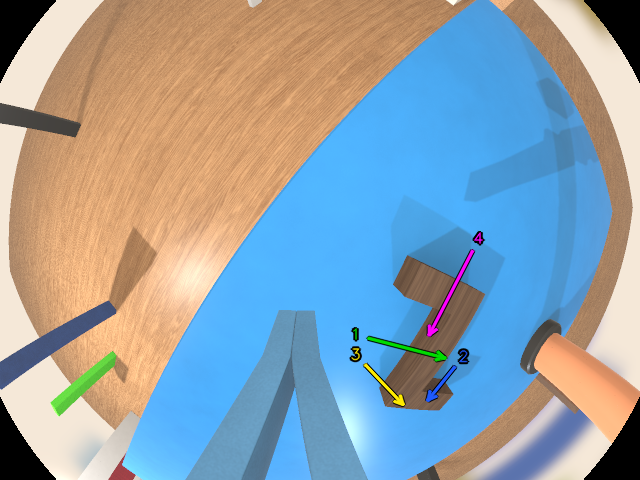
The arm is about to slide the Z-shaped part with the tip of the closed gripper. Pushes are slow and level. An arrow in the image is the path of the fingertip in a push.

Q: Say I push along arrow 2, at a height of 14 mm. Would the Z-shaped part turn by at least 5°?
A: Yes
